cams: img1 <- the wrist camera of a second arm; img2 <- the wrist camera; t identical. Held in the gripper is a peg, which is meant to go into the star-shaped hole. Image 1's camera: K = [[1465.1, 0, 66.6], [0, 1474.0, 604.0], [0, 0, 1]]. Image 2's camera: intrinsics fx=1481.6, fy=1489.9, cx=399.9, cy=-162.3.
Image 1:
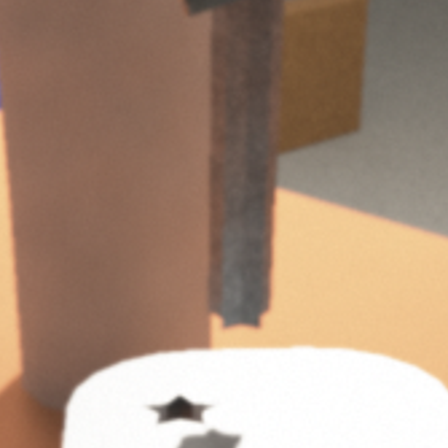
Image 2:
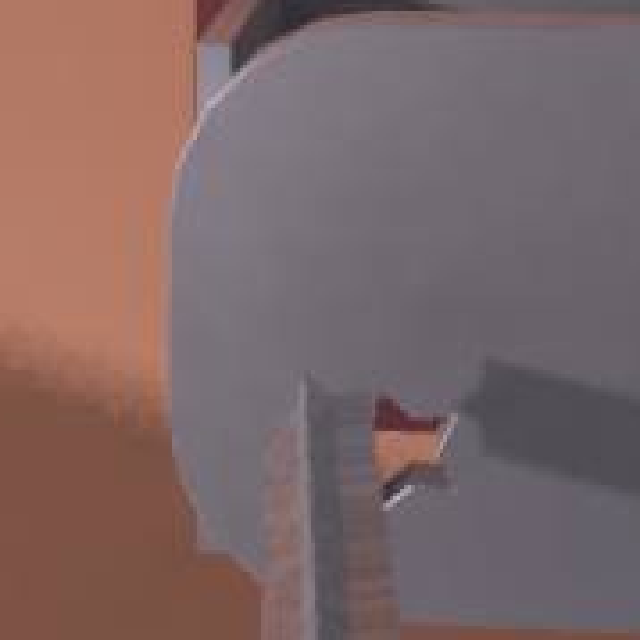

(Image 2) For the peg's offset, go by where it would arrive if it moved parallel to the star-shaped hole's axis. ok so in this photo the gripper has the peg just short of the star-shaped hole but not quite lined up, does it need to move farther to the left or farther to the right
farther to the right

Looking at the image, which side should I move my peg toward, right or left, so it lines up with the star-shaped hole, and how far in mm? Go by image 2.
Right, 6.9 mm

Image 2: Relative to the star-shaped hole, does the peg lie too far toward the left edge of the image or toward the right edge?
It lies too far toward the left edge.

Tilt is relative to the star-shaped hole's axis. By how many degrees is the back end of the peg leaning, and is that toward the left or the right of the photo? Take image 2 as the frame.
7.9°, toward the right.

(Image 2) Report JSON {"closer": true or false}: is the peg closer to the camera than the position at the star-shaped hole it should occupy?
{"closer": true}

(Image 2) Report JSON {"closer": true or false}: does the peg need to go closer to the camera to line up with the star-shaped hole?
{"closer": false}
